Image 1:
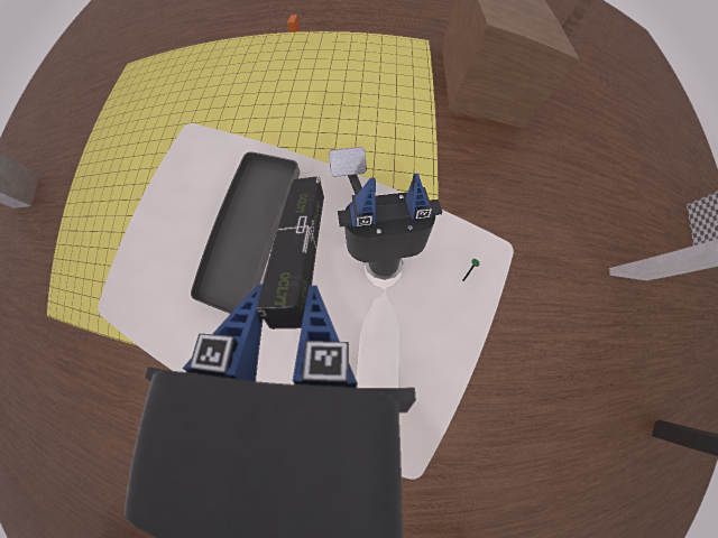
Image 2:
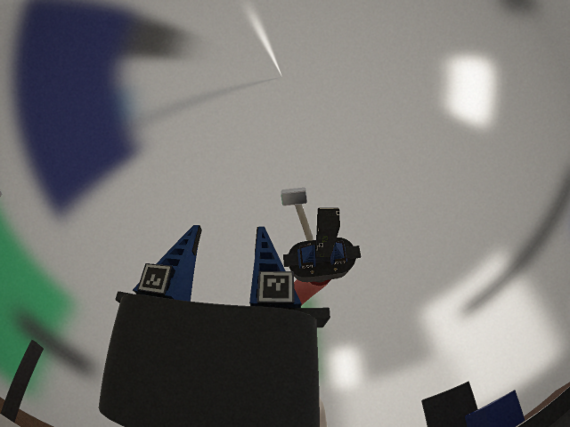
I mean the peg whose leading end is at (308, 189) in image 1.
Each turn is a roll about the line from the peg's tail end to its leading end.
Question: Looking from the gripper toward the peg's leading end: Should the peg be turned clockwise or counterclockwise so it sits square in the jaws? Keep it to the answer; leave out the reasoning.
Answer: Clockwise

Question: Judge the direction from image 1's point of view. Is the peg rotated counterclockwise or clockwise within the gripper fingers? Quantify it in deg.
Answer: Counterclockwise, 8 degrees
